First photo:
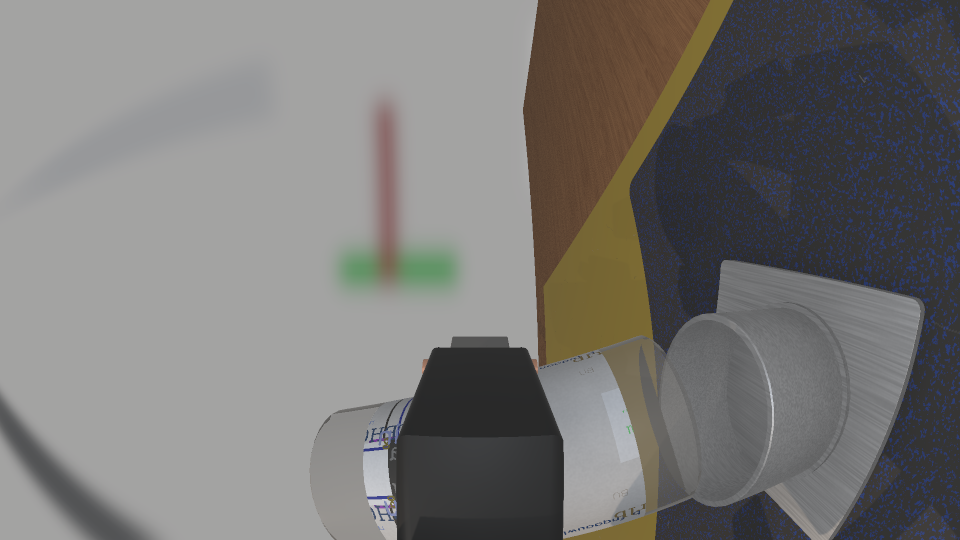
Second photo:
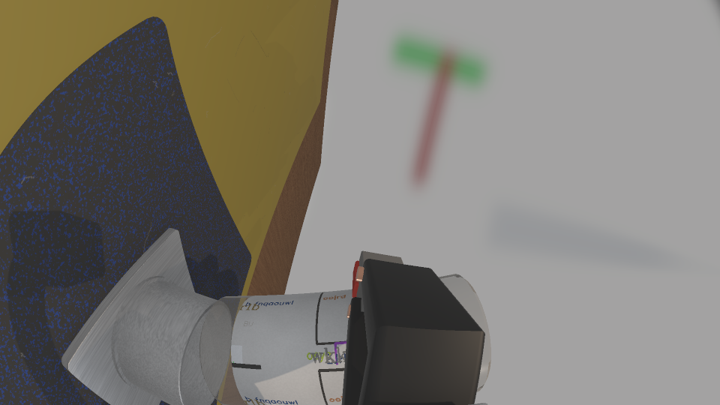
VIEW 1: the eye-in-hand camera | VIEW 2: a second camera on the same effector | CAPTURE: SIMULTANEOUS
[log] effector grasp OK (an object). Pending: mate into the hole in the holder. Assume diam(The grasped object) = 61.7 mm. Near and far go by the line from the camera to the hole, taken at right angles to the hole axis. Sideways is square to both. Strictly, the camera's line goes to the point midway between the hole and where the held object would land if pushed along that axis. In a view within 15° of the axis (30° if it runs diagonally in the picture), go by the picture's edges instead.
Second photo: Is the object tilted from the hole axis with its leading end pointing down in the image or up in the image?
down
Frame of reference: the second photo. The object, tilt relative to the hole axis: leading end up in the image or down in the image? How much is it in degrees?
11° down
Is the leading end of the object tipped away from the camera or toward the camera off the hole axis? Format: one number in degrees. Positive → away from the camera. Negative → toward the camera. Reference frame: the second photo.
+14
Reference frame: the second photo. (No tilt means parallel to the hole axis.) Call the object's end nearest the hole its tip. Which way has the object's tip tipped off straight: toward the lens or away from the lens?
Away from the lens, by 14°.
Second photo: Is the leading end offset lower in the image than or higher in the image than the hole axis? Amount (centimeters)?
0.79 cm higher
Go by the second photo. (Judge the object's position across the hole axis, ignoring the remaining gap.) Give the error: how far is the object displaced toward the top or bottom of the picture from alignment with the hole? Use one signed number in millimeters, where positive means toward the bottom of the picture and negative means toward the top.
-7.9 mm
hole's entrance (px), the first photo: (703,412)
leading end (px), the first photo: (666,416)
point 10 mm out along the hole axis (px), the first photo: (680,416)
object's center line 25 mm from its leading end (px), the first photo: (599,439)
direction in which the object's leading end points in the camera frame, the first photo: [0.95, -0.29, -0.13]
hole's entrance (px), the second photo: (210,359)
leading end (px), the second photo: (231,352)
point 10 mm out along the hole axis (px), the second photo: (226,365)
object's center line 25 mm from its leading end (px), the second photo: (274,354)
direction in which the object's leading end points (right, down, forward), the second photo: [-0.99, 0.12, 0.00]
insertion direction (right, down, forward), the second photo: [-0.98, -0.19, -0.06]
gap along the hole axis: 1.08 cm
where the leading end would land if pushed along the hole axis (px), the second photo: (213,346)
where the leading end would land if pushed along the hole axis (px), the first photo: (691,412)
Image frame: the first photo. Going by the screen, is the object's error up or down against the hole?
The error is up on the screen.
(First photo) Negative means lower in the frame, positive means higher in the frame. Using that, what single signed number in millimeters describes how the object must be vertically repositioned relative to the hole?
-1.0 mm
